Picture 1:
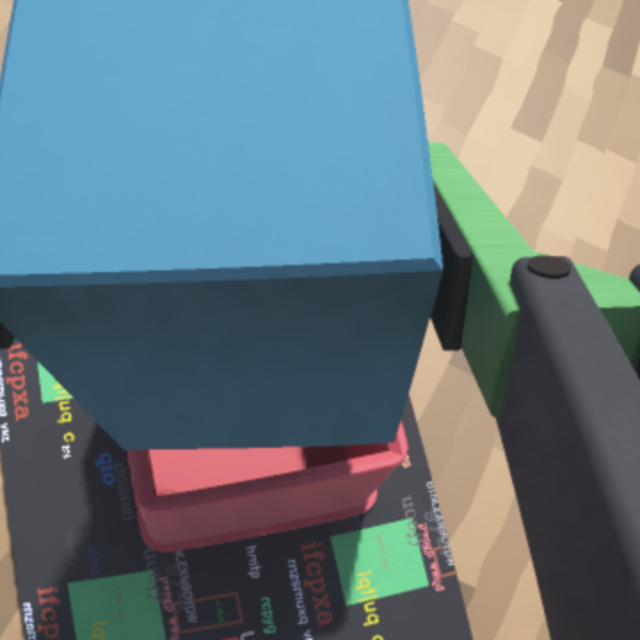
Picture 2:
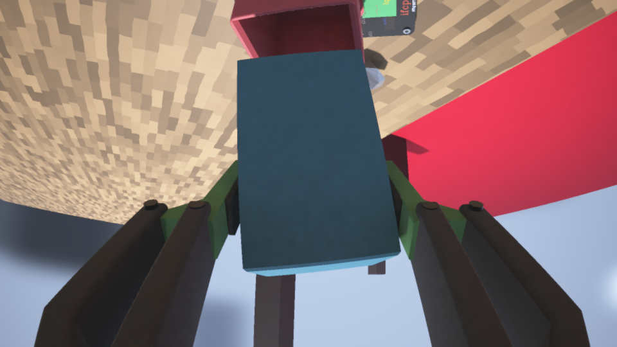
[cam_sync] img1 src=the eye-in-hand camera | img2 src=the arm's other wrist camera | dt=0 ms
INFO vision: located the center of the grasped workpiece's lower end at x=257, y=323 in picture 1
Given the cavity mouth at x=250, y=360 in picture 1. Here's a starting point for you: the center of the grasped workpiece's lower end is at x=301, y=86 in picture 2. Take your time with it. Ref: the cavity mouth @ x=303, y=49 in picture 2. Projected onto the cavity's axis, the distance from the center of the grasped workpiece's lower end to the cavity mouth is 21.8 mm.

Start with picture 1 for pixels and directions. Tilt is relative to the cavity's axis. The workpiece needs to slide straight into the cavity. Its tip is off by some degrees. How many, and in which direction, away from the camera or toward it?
2 degrees, away from the camera.
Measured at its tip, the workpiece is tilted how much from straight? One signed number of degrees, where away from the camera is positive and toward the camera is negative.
+2°
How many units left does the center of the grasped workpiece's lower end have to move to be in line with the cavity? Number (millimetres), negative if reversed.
0
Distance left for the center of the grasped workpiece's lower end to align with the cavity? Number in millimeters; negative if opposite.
0
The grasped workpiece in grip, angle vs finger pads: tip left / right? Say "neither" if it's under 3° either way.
Right
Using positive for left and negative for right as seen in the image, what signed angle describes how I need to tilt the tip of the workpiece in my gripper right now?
7°
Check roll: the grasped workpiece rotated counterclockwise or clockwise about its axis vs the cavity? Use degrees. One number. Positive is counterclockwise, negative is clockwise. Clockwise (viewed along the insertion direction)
-11
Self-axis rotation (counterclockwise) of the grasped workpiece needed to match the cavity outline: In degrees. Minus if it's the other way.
+11
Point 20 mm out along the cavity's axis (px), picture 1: x=255, y=326
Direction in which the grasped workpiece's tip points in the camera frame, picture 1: [0.12, 0.49, 0.87]
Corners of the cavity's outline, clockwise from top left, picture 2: x=237, y=23, x=348, y=7, x=358, y=73, x=270, y=81
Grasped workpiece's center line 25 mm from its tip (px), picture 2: x=306, y=136
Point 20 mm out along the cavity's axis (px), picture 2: x=301, y=83
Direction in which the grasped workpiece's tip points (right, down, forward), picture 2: [-0.10, -0.94, 0.33]
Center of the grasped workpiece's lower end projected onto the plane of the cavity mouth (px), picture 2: x=302, y=48
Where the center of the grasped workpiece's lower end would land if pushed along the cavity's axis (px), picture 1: x=251, y=361
